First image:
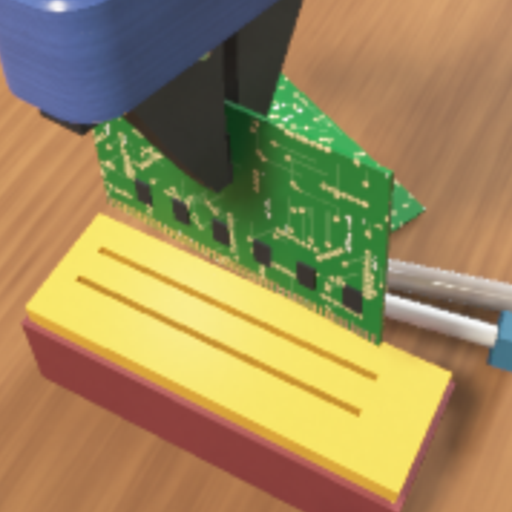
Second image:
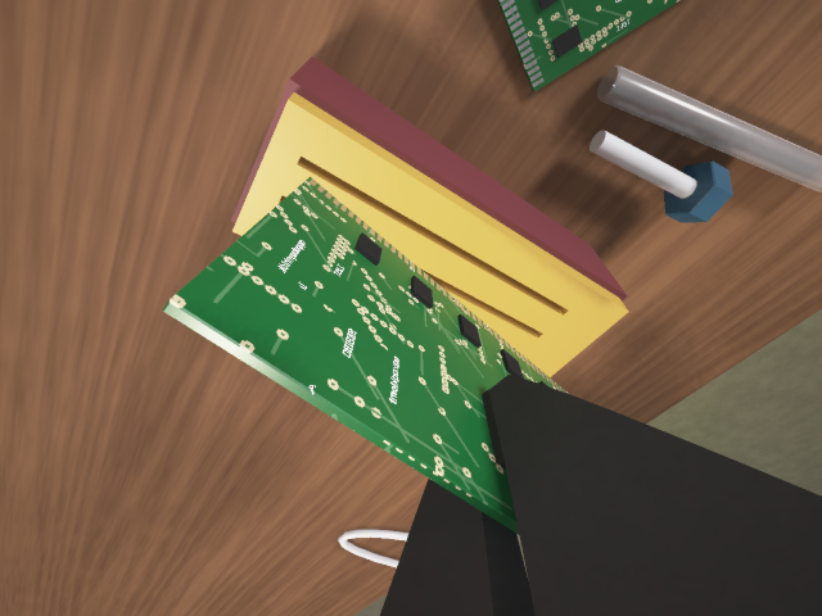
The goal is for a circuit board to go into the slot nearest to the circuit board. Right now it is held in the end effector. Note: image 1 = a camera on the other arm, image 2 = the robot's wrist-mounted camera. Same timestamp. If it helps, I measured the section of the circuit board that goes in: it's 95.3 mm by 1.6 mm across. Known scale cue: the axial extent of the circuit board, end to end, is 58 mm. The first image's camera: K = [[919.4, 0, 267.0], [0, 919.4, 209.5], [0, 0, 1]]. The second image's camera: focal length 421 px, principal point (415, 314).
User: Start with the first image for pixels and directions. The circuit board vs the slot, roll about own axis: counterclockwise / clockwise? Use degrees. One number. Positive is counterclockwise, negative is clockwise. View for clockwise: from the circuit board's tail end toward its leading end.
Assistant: -9
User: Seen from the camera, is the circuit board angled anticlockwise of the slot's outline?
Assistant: No
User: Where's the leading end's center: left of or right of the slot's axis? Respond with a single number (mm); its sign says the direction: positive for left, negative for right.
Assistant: -0.8
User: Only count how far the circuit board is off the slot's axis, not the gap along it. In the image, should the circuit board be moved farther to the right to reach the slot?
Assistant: No
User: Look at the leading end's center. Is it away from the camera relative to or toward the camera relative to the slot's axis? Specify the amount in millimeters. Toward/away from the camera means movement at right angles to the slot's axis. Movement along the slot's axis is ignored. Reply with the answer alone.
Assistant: Toward, 2.3 mm
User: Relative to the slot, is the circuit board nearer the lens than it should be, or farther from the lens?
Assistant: Nearer
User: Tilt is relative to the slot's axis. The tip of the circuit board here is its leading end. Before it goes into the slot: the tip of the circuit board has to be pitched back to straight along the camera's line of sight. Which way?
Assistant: Away from the lens
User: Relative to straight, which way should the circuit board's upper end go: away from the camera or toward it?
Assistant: Its upper end should go toward the camera.
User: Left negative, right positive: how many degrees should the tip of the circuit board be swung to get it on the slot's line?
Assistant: -3°
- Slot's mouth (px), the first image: (232, 310)
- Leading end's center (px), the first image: (234, 268)
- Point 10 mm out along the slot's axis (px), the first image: (231, 293)
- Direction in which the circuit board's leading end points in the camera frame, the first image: [0.04, 0.73, 0.69]
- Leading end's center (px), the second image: (465, 310)
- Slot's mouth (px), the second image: (451, 247)
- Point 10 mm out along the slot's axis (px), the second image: (455, 265)
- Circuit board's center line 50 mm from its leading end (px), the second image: (501, 473)
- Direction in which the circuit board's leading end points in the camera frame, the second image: [0.00, -0.48, 0.88]
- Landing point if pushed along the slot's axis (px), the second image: (453, 254)
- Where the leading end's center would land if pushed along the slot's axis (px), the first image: (234, 317)
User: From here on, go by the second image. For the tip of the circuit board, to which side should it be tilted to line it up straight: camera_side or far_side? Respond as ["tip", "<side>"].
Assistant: ["tip", "camera_side"]
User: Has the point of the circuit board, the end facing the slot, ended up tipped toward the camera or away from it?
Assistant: Away from it
